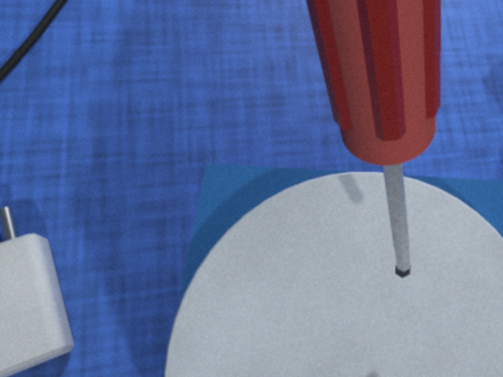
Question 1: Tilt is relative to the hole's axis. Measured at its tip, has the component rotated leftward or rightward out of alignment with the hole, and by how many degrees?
Rightward, 5.0°
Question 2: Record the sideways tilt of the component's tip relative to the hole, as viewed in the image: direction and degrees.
Right, 5.0°
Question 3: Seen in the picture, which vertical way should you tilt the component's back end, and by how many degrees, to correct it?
Down, 17.6°
